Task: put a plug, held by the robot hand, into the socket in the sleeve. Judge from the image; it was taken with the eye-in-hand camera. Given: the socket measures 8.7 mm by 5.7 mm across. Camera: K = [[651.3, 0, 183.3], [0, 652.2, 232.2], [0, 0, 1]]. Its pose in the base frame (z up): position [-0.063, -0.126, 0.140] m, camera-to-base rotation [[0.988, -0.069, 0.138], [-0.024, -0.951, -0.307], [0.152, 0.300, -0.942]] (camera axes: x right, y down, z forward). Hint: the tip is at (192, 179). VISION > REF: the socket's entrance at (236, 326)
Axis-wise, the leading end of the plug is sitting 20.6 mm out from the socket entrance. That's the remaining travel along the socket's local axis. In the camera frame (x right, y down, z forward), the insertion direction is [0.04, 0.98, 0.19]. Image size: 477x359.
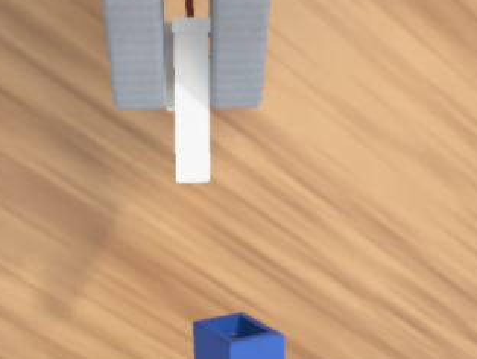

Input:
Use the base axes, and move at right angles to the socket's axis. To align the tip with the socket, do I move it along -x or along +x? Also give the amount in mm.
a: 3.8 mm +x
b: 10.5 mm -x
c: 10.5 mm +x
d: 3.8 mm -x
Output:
a
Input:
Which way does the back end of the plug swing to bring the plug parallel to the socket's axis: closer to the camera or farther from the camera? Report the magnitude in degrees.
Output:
0 deg
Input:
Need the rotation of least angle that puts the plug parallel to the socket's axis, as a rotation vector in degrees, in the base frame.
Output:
[0, 0, 2]
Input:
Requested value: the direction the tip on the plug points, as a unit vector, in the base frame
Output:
[-0.03, -0.99, 0.12]
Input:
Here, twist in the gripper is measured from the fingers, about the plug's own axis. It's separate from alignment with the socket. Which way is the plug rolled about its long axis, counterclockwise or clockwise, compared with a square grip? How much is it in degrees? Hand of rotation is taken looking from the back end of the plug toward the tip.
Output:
0 deg
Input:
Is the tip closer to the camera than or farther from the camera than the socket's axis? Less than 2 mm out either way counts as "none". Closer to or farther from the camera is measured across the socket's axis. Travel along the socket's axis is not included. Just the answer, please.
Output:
Farther
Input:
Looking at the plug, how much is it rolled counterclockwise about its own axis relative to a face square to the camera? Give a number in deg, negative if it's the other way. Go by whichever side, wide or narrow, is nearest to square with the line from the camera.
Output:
0
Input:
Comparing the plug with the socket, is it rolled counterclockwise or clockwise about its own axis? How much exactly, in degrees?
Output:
25 deg clockwise
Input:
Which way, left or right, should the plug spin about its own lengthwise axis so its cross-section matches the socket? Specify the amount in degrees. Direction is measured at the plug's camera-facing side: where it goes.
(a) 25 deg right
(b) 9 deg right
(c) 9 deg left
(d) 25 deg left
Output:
a
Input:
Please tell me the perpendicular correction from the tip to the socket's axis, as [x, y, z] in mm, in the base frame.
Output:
[3.8, 1.4, 11.5]
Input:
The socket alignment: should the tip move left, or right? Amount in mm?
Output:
5.9 mm right
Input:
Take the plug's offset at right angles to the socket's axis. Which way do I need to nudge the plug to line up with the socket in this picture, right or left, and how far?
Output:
Right, 5.9 mm
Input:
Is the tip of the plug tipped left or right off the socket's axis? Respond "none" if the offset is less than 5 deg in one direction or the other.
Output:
none
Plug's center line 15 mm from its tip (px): (191, 81)
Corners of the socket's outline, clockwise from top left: (206, 321), (239, 315), (269, 331), (234, 339)
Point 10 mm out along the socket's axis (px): (235, 260)
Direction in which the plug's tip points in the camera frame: [0.02, 0.98, 0.19]
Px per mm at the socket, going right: 6.8
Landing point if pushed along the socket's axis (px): (197, 305)
